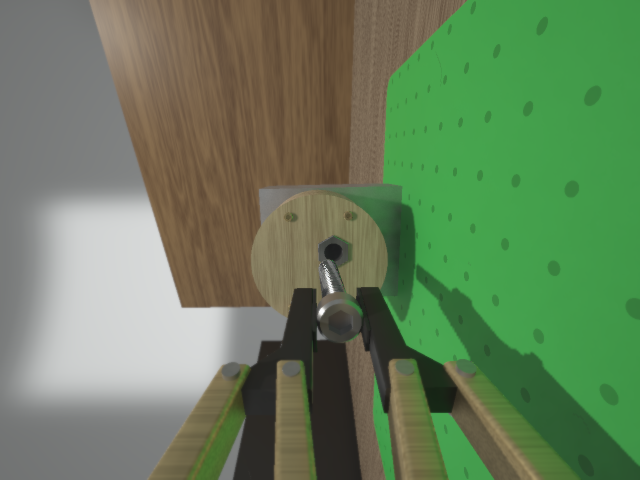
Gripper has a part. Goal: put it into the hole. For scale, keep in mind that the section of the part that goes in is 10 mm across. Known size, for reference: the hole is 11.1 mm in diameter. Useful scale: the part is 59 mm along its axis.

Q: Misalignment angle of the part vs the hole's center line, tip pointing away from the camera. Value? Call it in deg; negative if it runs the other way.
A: 1
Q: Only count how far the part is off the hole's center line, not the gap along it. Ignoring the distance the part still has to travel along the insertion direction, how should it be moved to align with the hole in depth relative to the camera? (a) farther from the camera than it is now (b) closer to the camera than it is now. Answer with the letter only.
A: b
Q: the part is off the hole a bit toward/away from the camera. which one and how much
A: away, 2.0 mm
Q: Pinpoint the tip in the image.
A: [327, 268]
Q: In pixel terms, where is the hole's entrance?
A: [333, 252]
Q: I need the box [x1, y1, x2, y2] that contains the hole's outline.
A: [324, 243, 342, 261]
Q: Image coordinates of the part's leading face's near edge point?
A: [326, 259]
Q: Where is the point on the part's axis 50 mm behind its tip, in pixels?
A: [337, 310]
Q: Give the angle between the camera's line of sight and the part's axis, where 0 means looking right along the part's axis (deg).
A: 18°
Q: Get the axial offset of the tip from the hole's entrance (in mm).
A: 20.4 mm
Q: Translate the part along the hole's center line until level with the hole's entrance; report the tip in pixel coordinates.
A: [326, 257]
